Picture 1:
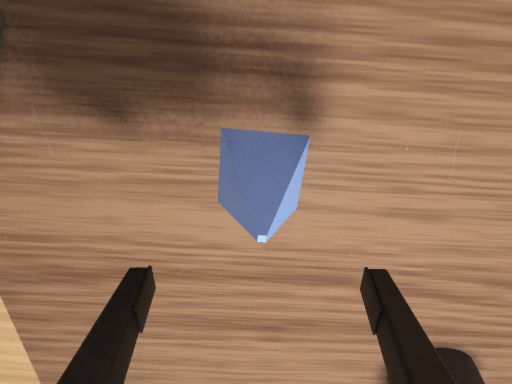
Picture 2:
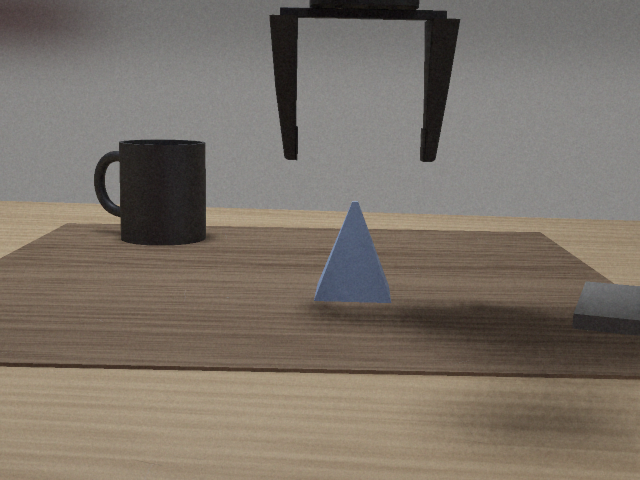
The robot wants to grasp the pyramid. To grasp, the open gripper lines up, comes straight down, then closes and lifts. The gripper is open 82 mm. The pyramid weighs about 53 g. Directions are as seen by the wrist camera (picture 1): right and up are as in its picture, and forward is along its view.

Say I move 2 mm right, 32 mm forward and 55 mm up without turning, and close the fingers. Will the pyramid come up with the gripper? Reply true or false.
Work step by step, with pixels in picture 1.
Open fingertips: (177, 146) and (347, 147)
Their height above the table: 33 mm
Way in: clear.
Between the pads: nothing. They close 12 mm to the side of it.
Answer: false
